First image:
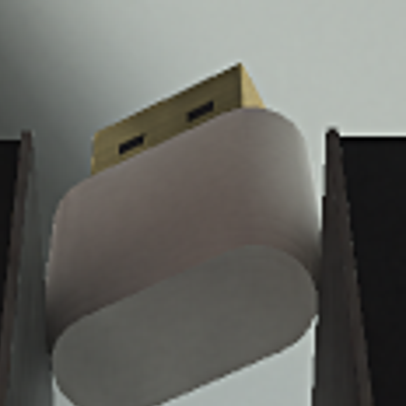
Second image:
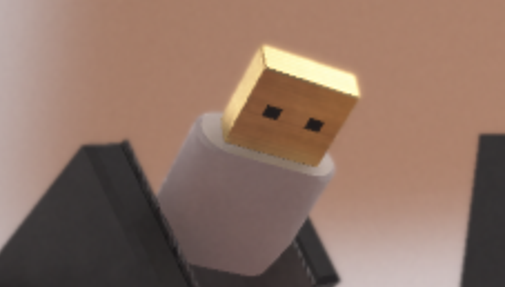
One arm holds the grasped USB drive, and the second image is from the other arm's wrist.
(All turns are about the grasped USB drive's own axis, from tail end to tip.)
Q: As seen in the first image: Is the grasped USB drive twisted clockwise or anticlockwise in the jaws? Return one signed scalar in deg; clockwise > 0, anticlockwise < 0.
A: -26.6
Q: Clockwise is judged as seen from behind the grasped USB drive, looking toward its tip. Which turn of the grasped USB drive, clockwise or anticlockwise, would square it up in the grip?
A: clockwise
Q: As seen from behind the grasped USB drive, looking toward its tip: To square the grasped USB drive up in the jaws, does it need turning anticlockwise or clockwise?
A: clockwise
